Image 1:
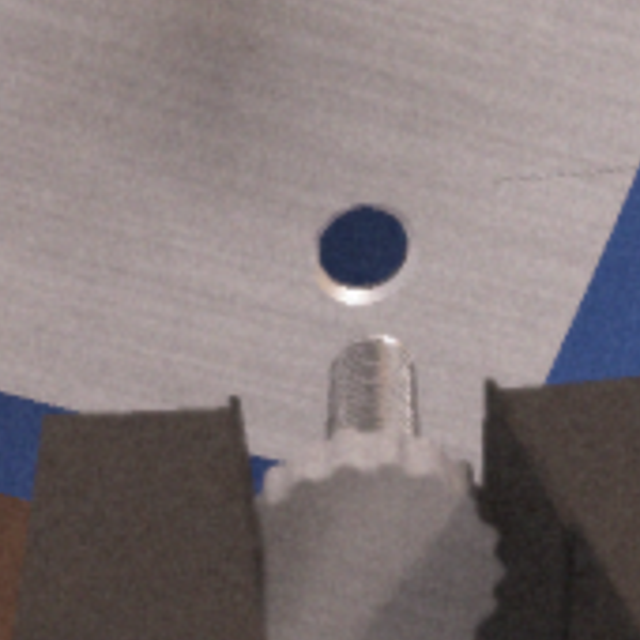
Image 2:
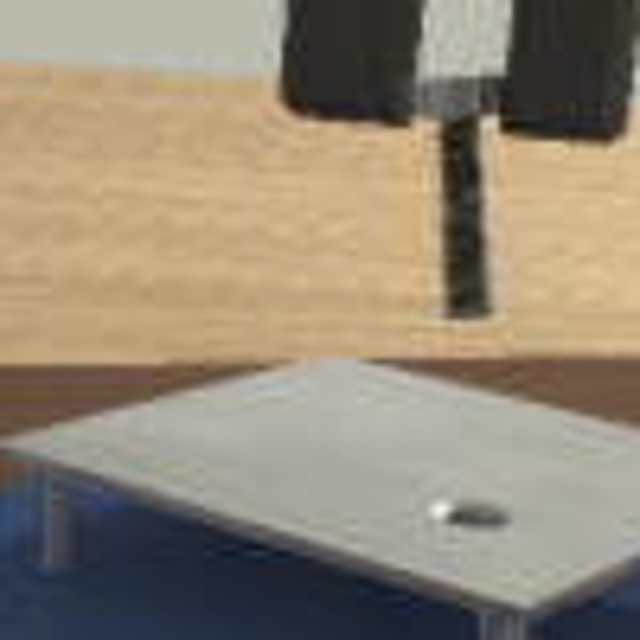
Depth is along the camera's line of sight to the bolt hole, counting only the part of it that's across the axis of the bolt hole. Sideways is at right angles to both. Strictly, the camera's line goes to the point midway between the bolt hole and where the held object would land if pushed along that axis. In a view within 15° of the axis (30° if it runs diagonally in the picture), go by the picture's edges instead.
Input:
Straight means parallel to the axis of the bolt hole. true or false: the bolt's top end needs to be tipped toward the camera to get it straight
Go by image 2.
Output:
true
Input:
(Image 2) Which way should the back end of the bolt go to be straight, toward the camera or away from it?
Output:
Toward the camera, by 6°.
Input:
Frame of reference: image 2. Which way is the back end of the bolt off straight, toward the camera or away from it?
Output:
Away from the camera, by 6°.
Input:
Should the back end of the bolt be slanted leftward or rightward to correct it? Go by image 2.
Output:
It should be slanted rightward.
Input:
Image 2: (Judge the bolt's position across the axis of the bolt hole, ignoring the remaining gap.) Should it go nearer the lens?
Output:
Yes
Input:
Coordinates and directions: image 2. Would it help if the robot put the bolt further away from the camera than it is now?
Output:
No
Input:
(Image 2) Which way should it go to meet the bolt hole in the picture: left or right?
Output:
Right
